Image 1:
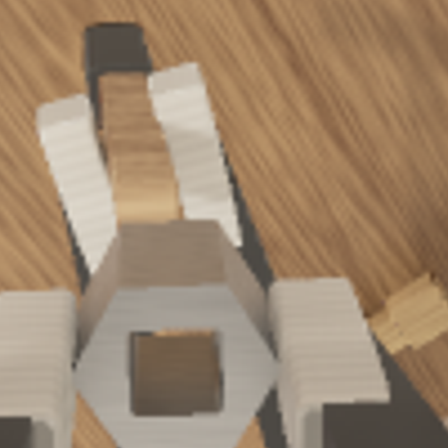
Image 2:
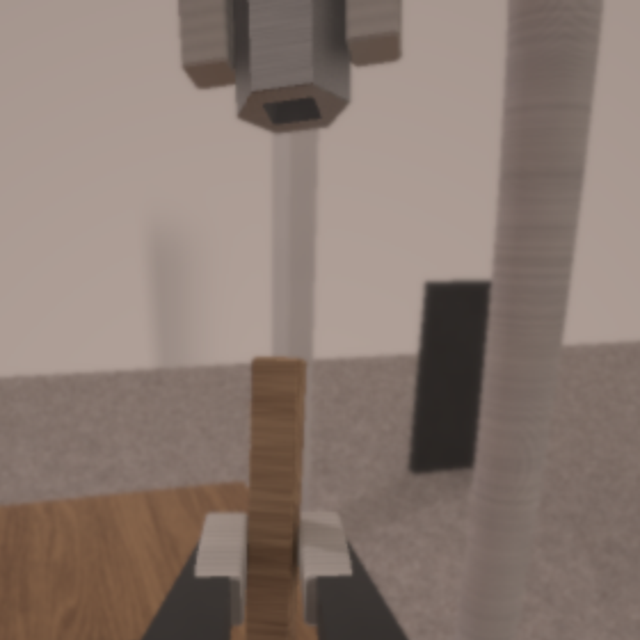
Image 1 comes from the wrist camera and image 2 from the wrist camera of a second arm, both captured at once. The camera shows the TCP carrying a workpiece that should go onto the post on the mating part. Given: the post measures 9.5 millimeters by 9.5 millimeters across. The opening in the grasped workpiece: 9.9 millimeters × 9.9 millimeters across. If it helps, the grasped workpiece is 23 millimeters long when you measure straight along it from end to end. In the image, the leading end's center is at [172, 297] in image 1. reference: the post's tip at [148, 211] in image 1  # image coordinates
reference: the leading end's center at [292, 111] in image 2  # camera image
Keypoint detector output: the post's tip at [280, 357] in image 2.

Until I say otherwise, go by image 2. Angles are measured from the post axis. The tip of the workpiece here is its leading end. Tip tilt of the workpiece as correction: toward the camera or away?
As correction, the tip should be tilted 2.7° away from the camera.
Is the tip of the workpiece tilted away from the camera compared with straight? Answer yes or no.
no
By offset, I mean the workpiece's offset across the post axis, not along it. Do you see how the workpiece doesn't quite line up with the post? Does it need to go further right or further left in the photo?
It needs to go further left.
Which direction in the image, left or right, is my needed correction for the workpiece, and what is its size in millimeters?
Left, 0.8 mm
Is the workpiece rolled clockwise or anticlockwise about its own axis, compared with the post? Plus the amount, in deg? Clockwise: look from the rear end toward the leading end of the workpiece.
0.0°
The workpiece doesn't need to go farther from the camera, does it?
No, it doesn't.
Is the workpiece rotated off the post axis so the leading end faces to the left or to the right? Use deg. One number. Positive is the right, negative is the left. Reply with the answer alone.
3.6
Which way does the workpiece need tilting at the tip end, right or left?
Left
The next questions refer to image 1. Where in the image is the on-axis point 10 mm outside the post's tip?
[153, 233]
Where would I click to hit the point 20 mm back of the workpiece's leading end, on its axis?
[175, 363]
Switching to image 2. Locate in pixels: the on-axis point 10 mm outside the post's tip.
[281, 305]
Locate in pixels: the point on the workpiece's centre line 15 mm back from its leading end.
[290, 23]
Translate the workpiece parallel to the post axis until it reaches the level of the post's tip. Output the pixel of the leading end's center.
[284, 358]
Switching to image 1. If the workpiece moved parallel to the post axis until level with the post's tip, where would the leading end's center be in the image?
[145, 181]
